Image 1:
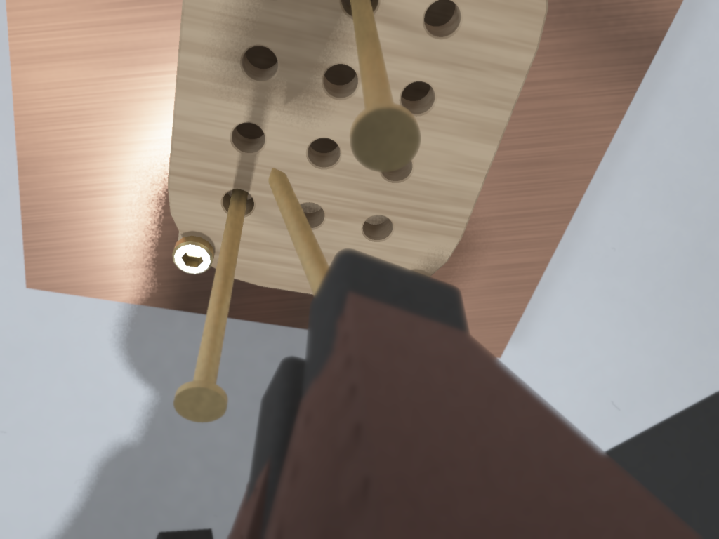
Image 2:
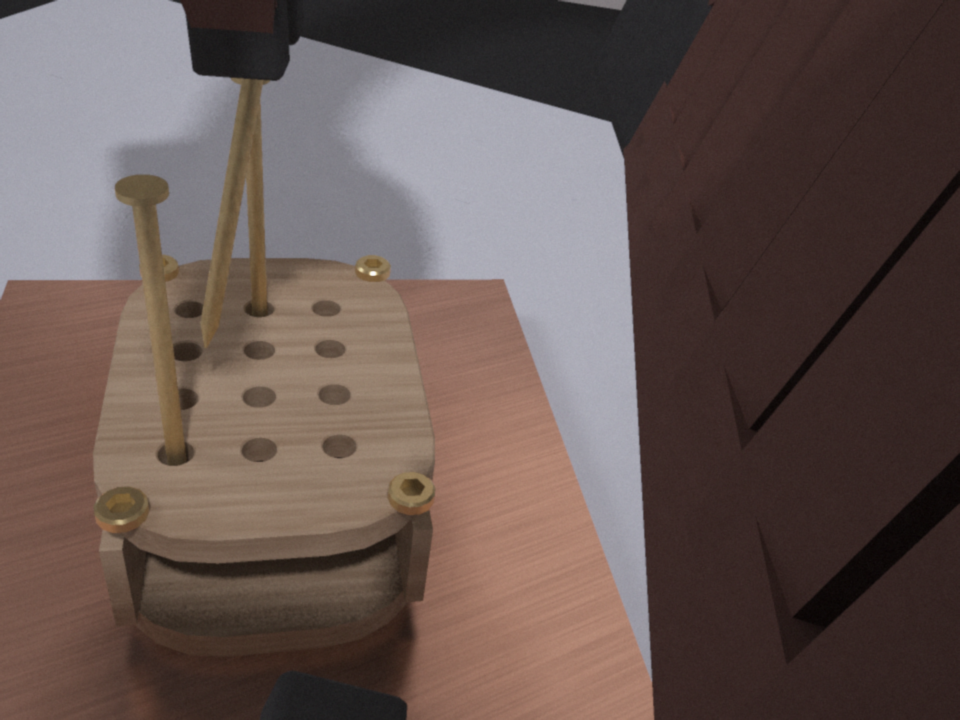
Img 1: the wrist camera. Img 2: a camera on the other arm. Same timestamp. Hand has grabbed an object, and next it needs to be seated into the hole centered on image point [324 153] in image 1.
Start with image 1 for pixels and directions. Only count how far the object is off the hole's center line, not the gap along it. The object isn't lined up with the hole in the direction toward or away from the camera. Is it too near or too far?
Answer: Too near

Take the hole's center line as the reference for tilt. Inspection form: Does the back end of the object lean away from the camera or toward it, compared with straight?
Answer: The back end leans 6° toward the camera.

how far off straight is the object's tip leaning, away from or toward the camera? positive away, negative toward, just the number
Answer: +6°

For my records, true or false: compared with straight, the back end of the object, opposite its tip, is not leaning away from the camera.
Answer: True

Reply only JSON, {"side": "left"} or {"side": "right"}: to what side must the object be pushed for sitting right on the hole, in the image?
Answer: {"side": "right"}

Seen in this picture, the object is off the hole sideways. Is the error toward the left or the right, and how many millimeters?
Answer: Toward the left, 7.6 mm

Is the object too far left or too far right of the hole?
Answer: left

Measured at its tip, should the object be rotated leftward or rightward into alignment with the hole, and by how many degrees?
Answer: Rightward, 13°

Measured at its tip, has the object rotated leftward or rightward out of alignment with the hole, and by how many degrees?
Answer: Leftward, 13°
